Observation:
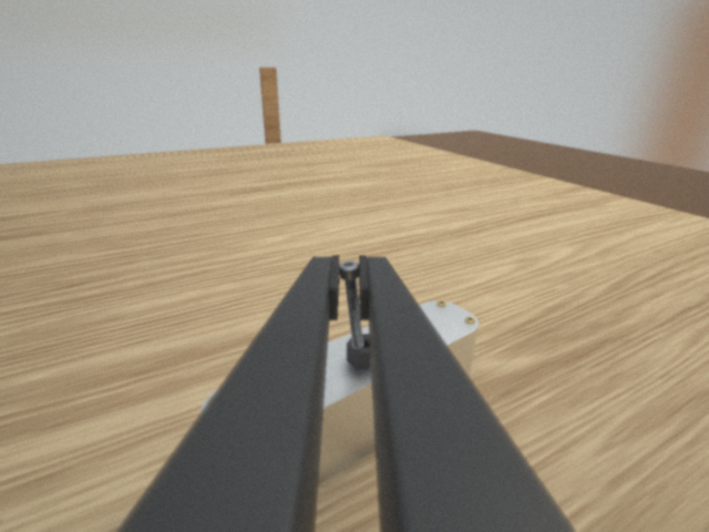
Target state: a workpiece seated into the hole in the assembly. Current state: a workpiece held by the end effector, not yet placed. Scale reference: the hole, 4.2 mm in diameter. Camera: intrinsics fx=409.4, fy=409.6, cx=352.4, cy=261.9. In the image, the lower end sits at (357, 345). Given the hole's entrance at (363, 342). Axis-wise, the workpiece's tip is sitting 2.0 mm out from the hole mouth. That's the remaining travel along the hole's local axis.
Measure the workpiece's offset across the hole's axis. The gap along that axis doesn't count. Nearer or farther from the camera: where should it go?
farther

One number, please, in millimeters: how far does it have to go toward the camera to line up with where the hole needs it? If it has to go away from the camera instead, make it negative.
-4.1 mm

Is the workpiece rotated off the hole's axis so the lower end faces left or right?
right

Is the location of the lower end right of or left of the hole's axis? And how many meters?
left, 0.0020 m

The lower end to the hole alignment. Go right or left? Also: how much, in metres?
right, 0.0020 m

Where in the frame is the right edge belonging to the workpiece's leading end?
(363, 344)

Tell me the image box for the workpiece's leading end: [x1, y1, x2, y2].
[352, 341, 363, 348]

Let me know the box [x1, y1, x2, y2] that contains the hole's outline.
[357, 339, 370, 346]

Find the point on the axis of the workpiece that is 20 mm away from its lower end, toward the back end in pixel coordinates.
(352, 293)

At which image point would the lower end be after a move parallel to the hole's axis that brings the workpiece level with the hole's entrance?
(357, 349)

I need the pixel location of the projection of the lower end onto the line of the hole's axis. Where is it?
(364, 338)

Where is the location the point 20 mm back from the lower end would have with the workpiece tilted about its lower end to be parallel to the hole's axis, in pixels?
(358, 293)
